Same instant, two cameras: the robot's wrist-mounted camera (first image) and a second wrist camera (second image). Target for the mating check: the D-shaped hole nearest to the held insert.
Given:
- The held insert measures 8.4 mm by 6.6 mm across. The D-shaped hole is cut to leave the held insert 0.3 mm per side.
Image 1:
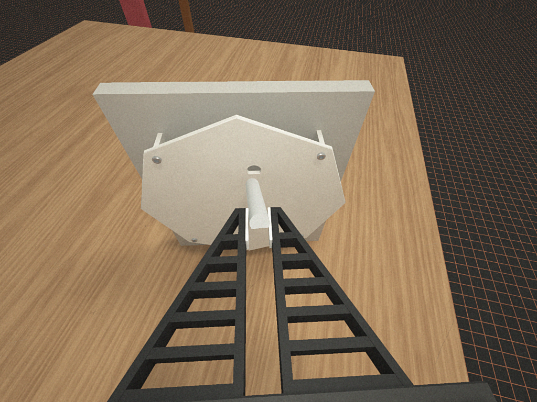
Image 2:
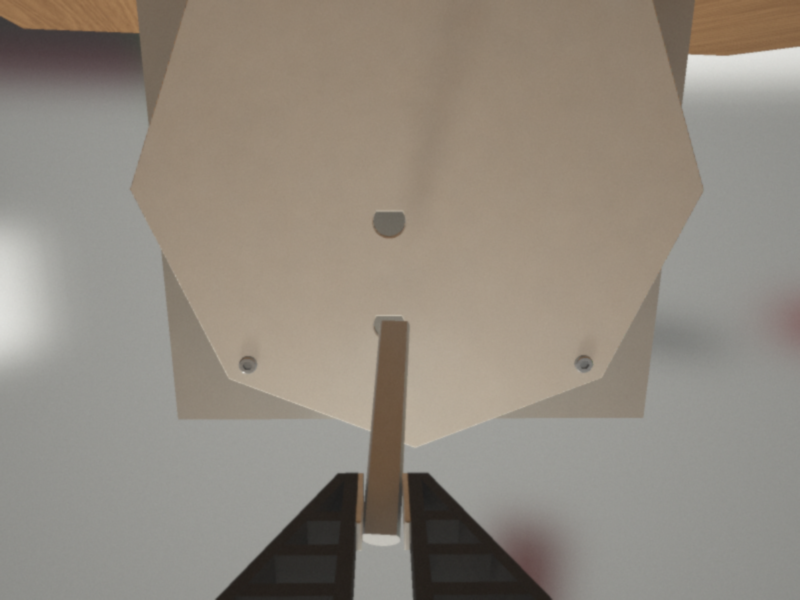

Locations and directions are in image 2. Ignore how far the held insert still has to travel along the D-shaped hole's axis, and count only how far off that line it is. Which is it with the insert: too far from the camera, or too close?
Too close to the camera, 3 mm.

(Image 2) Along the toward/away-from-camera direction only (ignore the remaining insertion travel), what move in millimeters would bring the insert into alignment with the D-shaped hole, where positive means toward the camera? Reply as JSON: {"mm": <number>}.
{"mm": -3}

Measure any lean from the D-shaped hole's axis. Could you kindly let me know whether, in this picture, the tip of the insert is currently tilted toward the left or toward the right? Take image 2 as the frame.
The tip is tilted toward the right.

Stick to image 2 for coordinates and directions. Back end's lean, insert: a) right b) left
b

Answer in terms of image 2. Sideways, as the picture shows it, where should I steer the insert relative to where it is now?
Further left

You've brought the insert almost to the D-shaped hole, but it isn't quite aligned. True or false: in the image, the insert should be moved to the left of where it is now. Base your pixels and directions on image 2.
True

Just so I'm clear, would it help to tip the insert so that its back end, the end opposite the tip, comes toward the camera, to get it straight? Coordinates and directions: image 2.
Yes

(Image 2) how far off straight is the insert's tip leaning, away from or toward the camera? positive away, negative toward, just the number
-33°
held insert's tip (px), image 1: (252, 184)
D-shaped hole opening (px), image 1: (254, 170)
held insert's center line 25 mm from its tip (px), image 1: (254, 197)
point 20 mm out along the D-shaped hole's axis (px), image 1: (254, 195)
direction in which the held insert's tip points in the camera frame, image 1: [-0.12, -0.33, 0.94]
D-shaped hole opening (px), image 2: (389, 325)
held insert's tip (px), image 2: (394, 326)
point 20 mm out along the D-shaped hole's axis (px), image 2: (389, 348)
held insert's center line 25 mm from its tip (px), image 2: (389, 405)
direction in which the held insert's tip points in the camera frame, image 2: [0.06, -0.76, 0.65]
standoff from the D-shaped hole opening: 9 mm
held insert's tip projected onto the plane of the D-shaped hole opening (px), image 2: (394, 316)
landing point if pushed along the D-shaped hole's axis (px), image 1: (252, 173)

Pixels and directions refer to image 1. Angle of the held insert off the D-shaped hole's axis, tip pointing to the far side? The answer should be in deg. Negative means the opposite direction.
+34

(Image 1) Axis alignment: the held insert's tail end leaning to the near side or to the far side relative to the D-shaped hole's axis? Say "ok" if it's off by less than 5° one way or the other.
near side
